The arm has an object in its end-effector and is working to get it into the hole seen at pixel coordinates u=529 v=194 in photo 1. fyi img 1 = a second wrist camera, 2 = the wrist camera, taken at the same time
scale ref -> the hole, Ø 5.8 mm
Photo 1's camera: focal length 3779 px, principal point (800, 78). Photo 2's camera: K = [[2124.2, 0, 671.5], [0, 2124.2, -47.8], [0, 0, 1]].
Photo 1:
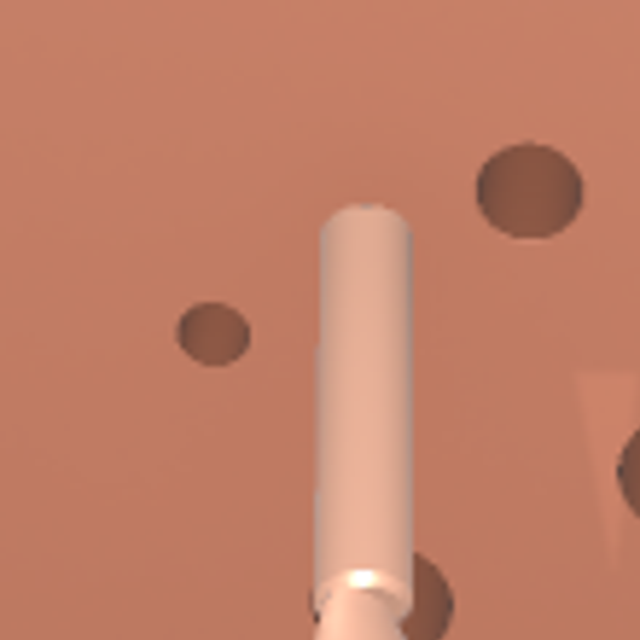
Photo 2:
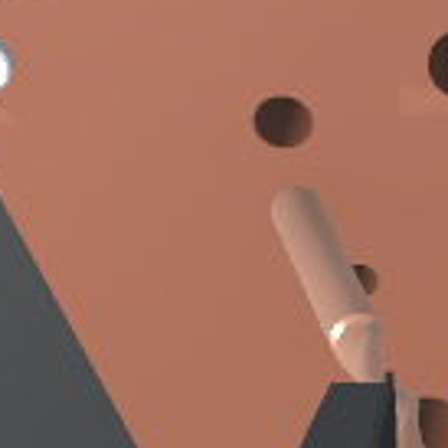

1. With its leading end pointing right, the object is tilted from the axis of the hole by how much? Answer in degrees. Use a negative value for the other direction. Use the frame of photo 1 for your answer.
-6
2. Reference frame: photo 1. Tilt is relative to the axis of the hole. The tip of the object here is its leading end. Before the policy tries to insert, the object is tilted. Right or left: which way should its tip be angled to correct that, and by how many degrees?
Right, 6 degrees
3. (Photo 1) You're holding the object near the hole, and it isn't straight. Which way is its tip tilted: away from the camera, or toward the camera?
toward
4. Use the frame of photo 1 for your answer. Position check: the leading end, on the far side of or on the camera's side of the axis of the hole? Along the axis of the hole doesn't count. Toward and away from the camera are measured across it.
far side
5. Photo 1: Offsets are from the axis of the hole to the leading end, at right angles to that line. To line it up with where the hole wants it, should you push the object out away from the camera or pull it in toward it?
Pull in
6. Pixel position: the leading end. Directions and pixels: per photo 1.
(366, 229)
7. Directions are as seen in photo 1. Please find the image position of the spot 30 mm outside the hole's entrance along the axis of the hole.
(501, 475)
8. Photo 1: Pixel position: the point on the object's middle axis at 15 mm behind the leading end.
(364, 443)
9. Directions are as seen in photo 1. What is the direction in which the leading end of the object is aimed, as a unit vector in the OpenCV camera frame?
[-0.07, -0.71, 0.70]
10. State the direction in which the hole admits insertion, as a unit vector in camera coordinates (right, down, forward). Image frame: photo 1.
[-0.02, -0.42, 0.91]
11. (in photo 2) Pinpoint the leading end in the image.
(294, 205)
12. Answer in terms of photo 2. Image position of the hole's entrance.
(283, 122)
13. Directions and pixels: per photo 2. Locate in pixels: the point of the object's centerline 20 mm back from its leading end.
(343, 307)
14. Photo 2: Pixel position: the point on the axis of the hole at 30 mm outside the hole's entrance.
(231, 291)
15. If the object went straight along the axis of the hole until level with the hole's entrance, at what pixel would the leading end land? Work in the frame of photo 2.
(295, 201)
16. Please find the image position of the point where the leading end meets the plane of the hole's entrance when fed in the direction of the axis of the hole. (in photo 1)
(367, 222)
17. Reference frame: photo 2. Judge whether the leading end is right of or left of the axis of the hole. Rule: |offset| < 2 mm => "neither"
right
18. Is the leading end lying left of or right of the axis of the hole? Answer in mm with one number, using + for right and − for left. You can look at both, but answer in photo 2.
3.3
